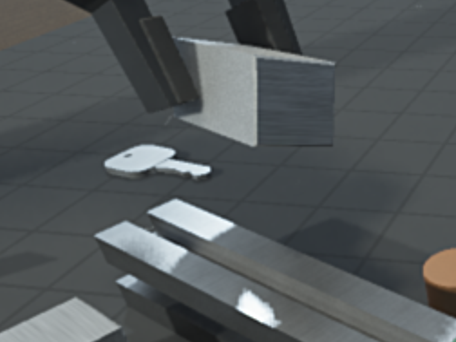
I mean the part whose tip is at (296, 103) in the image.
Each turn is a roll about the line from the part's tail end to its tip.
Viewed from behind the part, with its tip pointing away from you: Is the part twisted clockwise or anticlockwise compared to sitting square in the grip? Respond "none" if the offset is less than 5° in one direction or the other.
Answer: anticlockwise

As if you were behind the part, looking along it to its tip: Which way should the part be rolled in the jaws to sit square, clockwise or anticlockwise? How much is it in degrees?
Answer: 18.4° clockwise

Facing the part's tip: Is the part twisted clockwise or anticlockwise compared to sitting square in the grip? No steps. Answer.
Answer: clockwise

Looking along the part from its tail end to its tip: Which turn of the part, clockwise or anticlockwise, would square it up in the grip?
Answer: clockwise
